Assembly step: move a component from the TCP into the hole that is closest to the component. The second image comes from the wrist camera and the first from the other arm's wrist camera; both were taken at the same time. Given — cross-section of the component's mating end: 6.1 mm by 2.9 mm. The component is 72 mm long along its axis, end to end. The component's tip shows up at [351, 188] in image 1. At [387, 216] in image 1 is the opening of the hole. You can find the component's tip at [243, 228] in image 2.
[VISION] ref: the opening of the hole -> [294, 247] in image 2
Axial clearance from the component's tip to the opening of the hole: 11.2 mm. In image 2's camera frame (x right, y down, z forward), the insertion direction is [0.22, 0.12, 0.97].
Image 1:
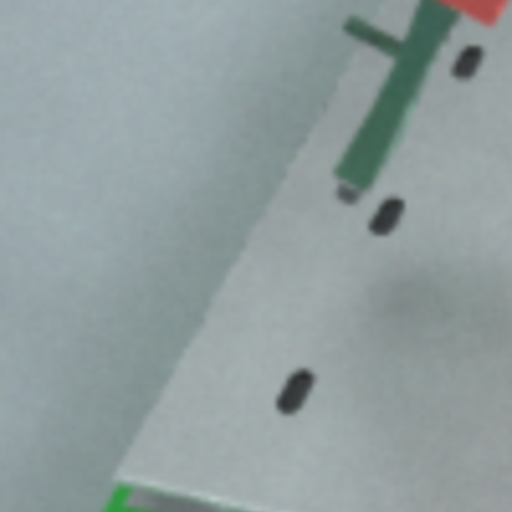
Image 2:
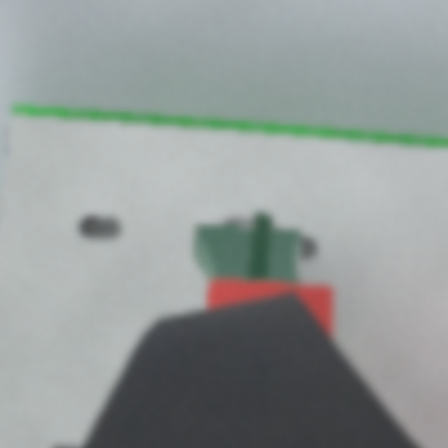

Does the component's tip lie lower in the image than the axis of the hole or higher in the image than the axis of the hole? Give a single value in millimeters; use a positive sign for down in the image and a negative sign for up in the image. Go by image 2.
-1.3
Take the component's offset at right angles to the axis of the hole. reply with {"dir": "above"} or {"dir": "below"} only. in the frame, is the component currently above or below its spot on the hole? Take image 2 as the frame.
{"dir": "above"}
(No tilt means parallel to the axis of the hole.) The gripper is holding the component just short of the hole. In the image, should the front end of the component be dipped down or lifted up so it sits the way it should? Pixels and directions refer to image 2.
down
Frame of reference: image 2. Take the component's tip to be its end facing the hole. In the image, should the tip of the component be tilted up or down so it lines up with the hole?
down
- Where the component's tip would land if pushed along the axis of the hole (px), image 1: [366, 245]
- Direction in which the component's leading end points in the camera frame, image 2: [-0.01, -0.31, 0.95]
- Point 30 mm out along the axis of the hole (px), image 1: [349, 53]
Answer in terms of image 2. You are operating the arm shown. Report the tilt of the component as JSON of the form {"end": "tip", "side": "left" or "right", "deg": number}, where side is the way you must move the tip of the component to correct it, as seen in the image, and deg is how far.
{"end": "tip", "side": "right", "deg": 12}
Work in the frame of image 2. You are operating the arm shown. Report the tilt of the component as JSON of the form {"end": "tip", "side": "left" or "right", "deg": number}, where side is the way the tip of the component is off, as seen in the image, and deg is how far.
{"end": "tip", "side": "left", "deg": 12}
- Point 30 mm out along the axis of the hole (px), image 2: [258, 218]
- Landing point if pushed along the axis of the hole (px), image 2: [258, 238]
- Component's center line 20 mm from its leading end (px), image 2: [255, 284]
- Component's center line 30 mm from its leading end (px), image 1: [442, 10]
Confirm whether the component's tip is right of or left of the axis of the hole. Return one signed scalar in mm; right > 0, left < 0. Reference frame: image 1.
-3.3
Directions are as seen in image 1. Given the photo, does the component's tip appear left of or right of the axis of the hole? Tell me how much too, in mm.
Left, 3.3 mm
